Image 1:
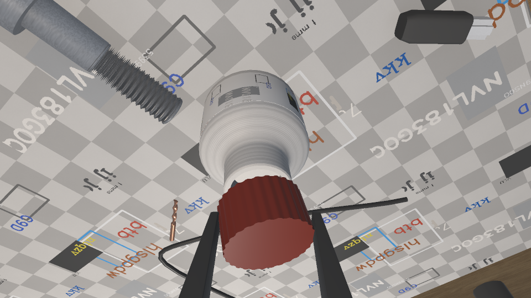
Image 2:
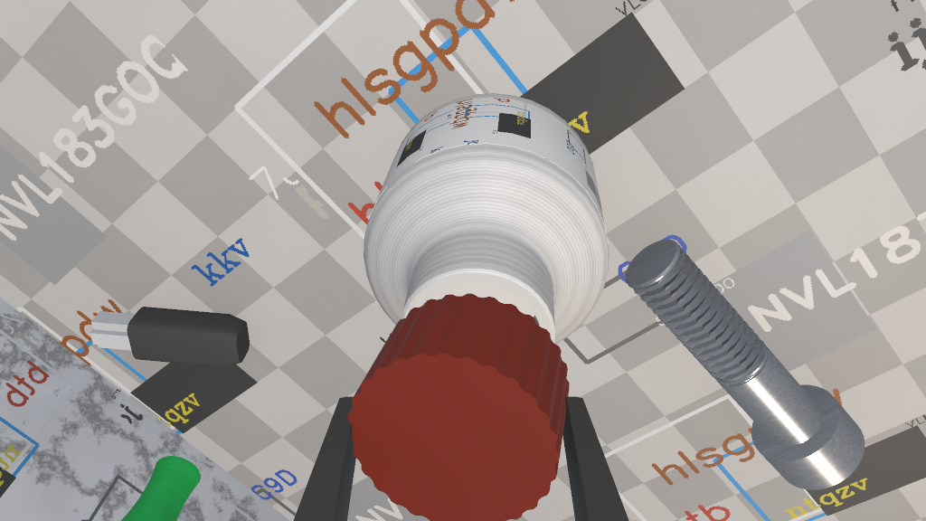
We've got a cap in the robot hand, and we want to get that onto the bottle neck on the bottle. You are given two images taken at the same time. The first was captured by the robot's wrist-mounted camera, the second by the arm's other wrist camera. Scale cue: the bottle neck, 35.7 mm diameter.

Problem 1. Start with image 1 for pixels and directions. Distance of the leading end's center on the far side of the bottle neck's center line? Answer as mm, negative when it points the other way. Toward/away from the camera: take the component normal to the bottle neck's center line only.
-2.4

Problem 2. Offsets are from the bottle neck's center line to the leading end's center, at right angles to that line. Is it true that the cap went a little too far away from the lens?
No

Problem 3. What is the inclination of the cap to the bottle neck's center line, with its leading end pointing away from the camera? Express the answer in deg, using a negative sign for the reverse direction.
-6.0

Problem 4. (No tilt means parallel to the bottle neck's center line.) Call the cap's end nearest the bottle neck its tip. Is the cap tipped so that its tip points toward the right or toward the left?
Its tip points toward the left.
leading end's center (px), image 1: (259, 204)
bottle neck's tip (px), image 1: (258, 190)
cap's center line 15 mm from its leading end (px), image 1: (266, 230)
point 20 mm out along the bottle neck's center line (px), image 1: (261, 221)
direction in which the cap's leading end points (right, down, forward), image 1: [-0.21, -0.68, 0.71]
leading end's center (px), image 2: (474, 377)
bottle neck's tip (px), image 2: (476, 336)
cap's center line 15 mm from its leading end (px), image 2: (459, 420)
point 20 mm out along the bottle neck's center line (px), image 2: (470, 396)
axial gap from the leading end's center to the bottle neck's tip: 11.4 mm
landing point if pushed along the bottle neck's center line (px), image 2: (477, 344)
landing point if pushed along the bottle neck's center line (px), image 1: (258, 187)

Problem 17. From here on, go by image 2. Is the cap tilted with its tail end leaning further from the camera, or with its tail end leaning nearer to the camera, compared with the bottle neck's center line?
nearer
